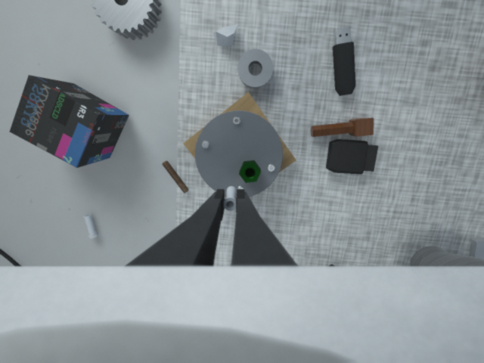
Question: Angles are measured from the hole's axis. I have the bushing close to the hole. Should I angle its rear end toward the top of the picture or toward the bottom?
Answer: Top
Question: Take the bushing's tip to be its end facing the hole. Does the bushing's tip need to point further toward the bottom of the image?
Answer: Yes
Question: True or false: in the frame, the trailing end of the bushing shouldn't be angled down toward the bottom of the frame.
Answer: True
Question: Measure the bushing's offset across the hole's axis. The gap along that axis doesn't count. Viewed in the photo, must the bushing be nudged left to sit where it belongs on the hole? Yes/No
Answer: No
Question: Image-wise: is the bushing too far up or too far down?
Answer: Too far down
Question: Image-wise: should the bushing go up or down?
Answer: Up
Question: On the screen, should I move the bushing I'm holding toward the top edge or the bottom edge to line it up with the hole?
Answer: top
